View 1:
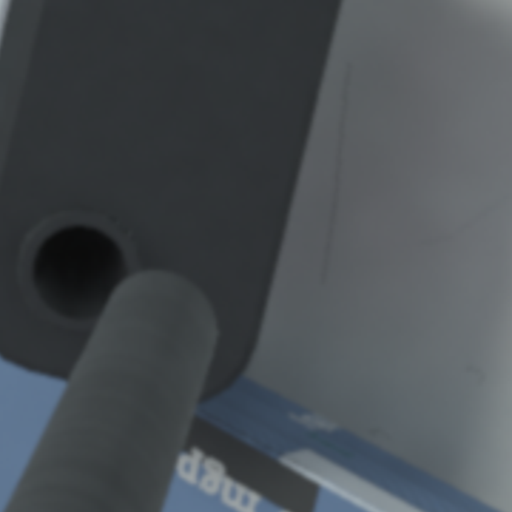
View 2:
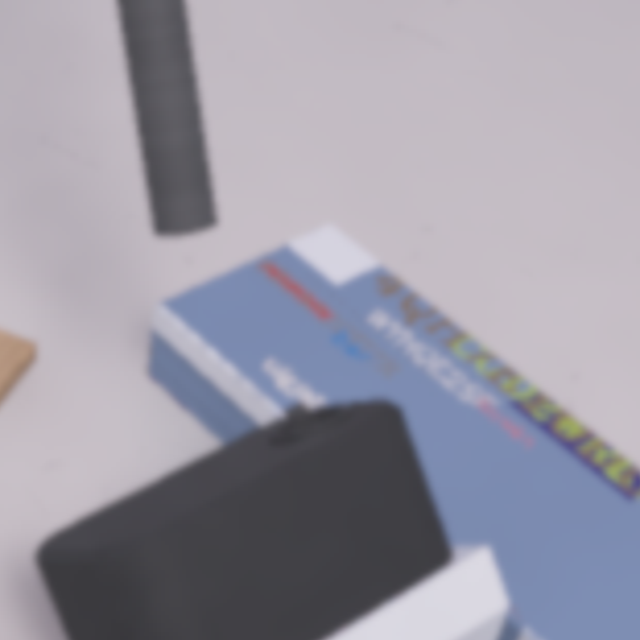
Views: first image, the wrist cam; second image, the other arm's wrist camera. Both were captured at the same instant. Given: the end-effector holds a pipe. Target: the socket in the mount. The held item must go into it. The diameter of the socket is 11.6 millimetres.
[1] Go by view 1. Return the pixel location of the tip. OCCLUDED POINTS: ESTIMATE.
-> (161, 325)

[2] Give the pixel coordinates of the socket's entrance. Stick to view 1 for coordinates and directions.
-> (79, 272)

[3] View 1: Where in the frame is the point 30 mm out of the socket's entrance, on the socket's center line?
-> (104, 361)

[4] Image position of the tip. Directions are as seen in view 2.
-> (185, 228)

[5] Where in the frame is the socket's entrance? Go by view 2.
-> (309, 419)

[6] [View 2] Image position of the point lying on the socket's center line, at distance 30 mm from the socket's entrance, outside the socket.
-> (248, 254)

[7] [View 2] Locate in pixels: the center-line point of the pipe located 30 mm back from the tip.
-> (157, 45)

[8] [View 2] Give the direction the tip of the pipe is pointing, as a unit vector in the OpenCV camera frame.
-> [0.17, 0.91, 0.37]

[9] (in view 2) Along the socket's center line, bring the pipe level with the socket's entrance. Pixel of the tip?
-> (264, 438)

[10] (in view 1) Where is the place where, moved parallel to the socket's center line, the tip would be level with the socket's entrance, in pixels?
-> (120, 217)

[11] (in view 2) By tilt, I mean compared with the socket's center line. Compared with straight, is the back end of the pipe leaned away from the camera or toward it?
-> Toward the camera

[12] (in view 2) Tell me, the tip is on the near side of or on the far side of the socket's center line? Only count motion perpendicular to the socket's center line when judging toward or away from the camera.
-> near side

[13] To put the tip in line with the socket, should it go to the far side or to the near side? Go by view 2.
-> far side

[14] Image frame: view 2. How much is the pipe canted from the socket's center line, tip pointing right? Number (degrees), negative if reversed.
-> -12

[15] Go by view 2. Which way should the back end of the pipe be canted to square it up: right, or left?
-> It should be canted left.
